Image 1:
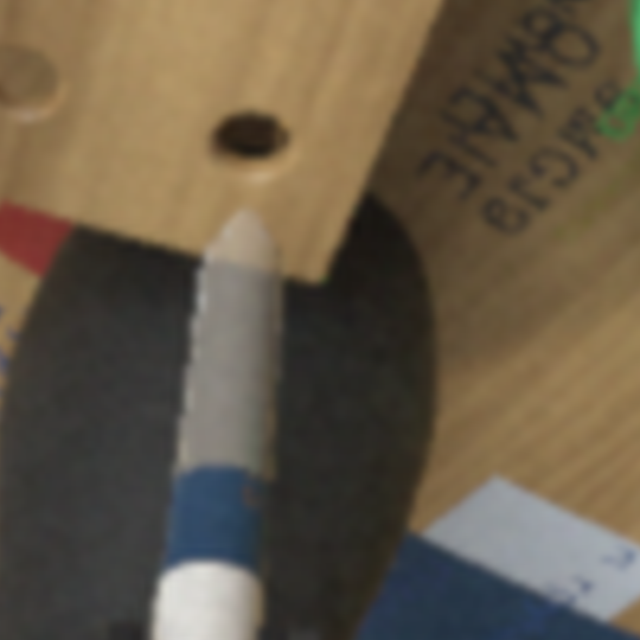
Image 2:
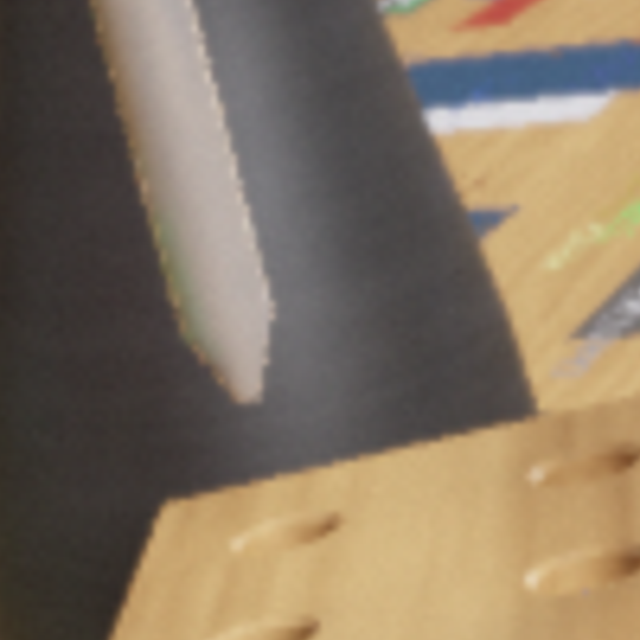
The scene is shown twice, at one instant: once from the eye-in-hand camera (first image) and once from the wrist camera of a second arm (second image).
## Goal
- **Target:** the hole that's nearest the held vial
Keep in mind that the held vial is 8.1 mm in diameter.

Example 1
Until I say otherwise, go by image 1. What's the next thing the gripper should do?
It's lined up and straight, so push it straight in.
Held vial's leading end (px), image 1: (248, 216)
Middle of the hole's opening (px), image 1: (252, 146)
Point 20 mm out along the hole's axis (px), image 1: (242, 263)
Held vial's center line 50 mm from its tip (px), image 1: (210, 606)
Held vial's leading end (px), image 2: (248, 400)
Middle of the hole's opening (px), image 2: (286, 532)
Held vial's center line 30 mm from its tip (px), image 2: (156, 59)
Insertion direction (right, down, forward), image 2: [0.27, 0.88, 0.39]
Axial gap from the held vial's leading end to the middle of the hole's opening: 12.5 mm
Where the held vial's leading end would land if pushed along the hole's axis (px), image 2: (284, 533)
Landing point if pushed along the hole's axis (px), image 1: (254, 146)
